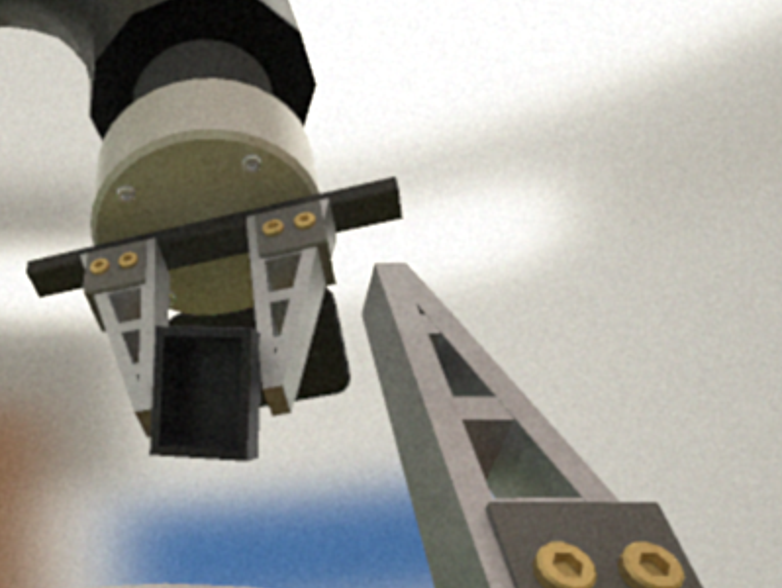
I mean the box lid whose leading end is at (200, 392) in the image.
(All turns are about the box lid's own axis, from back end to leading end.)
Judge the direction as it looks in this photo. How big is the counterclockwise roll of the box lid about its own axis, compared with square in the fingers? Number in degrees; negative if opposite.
-12.6
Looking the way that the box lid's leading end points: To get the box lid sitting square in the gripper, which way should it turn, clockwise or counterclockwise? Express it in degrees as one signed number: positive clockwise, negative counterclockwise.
+12.6
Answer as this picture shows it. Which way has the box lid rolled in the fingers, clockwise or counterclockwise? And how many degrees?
12.6° clockwise
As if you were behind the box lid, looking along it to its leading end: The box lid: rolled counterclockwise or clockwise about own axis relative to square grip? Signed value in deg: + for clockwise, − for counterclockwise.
-12.6
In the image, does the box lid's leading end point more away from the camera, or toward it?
Toward
